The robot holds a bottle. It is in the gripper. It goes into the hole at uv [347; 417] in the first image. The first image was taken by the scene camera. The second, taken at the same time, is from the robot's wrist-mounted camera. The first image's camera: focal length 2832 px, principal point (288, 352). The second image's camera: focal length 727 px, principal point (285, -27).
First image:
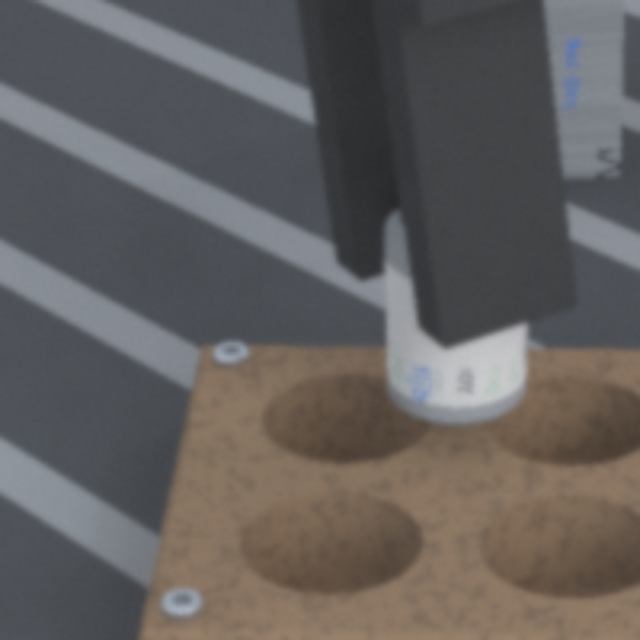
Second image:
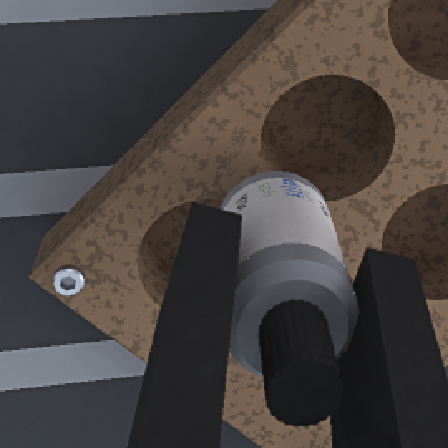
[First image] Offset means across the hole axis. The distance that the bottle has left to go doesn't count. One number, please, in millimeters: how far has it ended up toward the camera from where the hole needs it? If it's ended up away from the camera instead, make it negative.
+2.0 mm
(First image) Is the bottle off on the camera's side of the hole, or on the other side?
the camera's side
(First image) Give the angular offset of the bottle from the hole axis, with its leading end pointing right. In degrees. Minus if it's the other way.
0.0
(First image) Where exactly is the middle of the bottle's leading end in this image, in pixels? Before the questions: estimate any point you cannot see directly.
(457, 398)
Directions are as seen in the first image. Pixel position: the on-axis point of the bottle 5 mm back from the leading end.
(456, 369)
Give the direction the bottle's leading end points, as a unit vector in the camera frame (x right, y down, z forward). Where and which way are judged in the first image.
[0.04, 0.86, 0.50]
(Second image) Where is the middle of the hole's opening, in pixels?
(205, 260)
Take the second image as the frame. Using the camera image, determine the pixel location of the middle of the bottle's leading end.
(272, 216)
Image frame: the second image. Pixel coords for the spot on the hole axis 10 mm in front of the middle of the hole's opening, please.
(205, 293)
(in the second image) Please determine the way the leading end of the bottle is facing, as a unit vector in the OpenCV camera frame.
[-0.12, -0.21, 0.97]
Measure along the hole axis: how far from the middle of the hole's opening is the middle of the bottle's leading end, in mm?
4.3 mm
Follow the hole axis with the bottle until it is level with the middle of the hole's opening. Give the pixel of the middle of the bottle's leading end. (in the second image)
(269, 204)
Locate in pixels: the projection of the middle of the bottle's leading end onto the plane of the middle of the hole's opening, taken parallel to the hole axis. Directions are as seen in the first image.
(457, 422)
